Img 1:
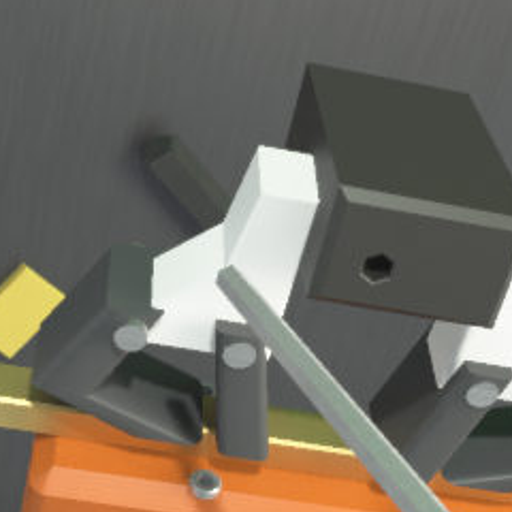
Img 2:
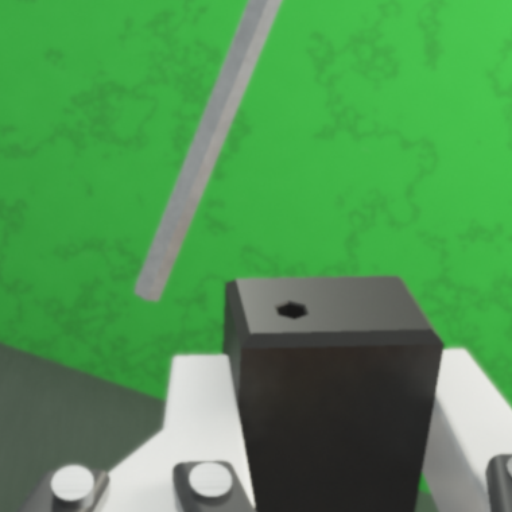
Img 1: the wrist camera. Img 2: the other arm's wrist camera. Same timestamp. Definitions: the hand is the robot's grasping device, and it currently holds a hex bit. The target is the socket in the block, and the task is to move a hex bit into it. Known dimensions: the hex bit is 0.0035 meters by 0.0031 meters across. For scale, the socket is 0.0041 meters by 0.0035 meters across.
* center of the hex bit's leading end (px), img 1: [227, 276]
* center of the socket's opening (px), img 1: [377, 269]
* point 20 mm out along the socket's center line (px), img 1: [403, 358]
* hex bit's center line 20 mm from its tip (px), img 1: [301, 364]
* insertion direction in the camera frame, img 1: [-0.03, -0.54, 0.84]
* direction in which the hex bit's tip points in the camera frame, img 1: [-0.39, -0.51, 0.77]
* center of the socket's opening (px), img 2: [291, 309]
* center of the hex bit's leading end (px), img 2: [146, 294]
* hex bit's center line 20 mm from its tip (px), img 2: [205, 147]
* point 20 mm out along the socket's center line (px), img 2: [302, 164]
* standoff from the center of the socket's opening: 0.004 m
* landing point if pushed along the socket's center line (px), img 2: [146, 323]
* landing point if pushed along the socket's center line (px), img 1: [226, 260]

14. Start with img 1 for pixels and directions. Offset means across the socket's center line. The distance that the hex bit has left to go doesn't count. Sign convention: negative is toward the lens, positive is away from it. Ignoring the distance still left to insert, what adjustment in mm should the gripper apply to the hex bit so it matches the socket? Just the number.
5

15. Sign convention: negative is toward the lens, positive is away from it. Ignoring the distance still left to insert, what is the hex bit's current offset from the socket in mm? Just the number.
-5

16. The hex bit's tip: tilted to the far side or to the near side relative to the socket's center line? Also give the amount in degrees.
5.0 deg to the near side

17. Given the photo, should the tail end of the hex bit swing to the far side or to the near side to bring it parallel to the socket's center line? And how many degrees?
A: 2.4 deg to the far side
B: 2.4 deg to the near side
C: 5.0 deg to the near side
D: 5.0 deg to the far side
C

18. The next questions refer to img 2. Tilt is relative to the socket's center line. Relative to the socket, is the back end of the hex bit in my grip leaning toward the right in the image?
Yes

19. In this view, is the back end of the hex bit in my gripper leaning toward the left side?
No
